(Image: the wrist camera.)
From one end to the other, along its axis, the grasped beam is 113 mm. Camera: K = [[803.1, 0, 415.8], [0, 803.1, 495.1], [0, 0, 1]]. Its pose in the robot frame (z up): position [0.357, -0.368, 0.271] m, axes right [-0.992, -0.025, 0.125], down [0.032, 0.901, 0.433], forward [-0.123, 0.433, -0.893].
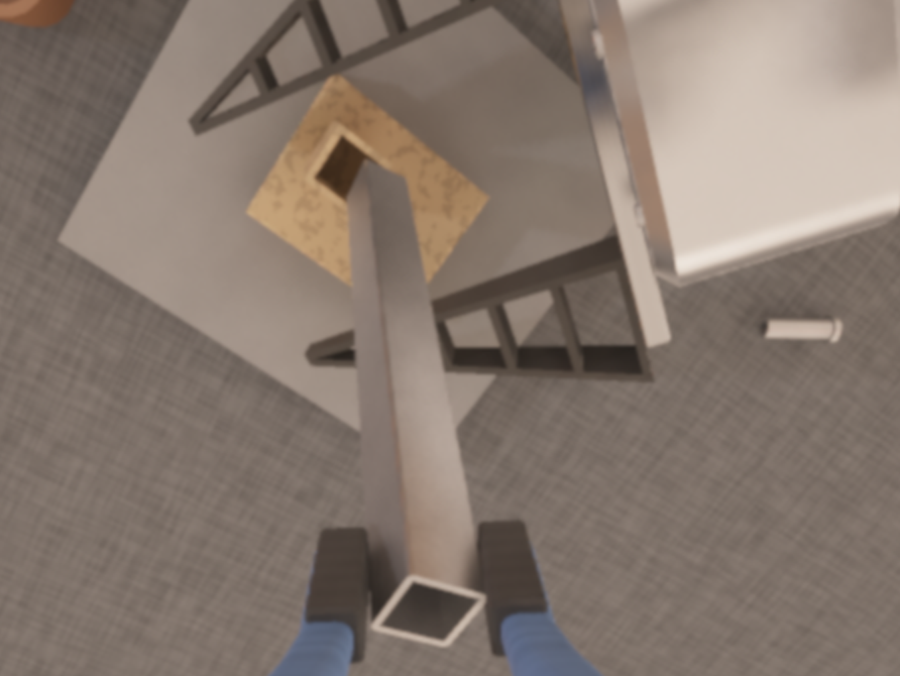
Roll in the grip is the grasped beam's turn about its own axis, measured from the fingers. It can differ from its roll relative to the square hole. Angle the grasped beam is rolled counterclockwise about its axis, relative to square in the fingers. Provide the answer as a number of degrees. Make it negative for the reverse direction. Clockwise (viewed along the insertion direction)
-29
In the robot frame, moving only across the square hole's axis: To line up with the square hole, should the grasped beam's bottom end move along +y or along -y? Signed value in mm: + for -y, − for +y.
3.2
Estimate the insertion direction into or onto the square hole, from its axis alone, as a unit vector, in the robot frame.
[0.00, 0.00, -1.00]
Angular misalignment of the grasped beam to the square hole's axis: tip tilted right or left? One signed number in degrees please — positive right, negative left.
2
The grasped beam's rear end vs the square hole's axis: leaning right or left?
Left
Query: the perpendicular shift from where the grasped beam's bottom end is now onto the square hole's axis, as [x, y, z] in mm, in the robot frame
[5.8, -3.2, 0.0]
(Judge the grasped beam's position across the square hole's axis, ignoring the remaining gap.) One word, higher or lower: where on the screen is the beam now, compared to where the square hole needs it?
lower
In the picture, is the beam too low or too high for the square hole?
It's too low in the picture.
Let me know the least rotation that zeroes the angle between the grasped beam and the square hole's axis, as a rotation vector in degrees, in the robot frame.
[18, -1, 0]
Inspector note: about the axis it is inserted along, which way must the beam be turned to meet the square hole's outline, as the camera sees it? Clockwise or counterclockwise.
clockwise
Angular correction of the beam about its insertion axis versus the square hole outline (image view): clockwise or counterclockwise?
clockwise
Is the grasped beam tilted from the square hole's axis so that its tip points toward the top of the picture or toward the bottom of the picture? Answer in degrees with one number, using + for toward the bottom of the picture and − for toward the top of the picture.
-18
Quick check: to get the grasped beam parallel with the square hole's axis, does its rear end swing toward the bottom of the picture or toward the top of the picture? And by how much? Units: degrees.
18° up
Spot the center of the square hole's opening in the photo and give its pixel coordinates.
(348,172)
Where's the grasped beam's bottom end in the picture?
(376,190)
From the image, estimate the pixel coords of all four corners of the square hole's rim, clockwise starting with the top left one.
(341,134), (383,166), (354,209), (313,178)
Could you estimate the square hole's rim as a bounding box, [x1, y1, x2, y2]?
[313, 134, 383, 209]
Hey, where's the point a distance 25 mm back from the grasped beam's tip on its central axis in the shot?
(383,244)
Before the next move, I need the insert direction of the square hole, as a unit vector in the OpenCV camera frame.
[-0.12, -0.43, 0.89]
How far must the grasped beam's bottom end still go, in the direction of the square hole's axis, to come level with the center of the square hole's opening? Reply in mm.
Unclear from nearly end-on: about 0 to 9 mm. A side view would settle it.
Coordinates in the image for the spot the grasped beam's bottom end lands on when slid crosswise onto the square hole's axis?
(348,173)
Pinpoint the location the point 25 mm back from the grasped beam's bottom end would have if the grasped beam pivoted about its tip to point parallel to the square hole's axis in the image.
(387,202)
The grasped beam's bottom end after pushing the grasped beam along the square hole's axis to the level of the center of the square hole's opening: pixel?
(375,189)
